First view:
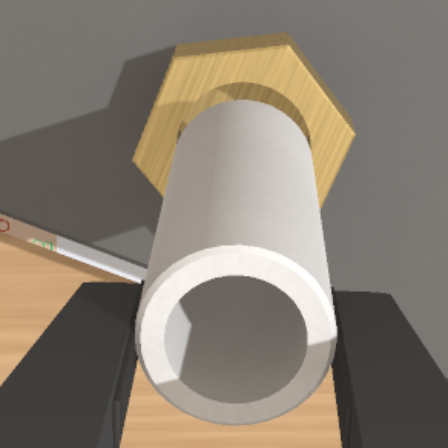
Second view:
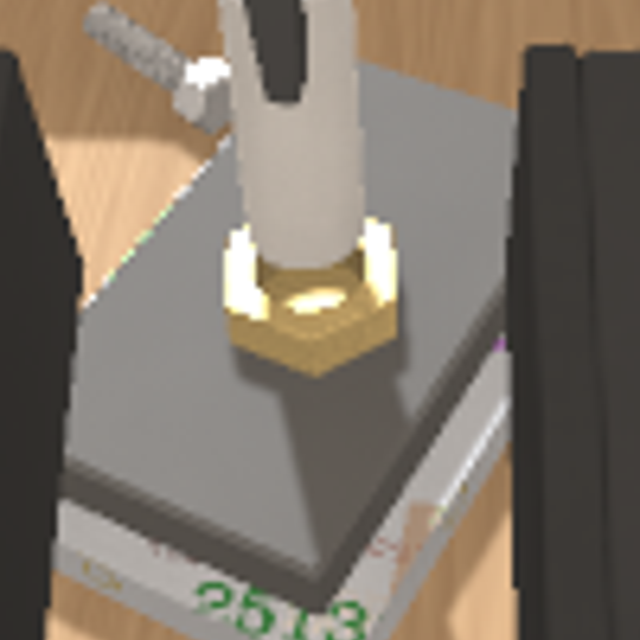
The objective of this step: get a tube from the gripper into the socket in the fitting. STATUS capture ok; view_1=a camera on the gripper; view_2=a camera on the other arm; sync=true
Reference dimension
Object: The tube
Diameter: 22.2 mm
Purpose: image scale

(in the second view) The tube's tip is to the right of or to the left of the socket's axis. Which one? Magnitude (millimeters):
0.0 mm
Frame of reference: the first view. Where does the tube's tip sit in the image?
(243, 168)
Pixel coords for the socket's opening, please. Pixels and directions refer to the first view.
(244, 148)
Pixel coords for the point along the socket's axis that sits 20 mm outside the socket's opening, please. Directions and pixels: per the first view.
(242, 186)
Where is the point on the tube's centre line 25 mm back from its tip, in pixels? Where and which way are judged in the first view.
(240, 223)
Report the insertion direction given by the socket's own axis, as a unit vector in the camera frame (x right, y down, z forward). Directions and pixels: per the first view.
[-0.06, -0.39, 0.92]
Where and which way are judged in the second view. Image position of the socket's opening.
(310, 266)
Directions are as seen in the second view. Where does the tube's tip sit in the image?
(306, 226)
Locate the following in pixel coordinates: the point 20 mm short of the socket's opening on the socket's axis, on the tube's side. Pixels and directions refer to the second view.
(303, 192)
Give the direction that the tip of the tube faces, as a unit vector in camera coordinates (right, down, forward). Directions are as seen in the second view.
[0.02, 0.69, 0.73]
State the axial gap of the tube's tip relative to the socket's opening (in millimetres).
10.8
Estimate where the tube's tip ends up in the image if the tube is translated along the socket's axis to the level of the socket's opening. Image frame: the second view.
(310, 266)
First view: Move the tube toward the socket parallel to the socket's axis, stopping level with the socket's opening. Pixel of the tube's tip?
(243, 148)
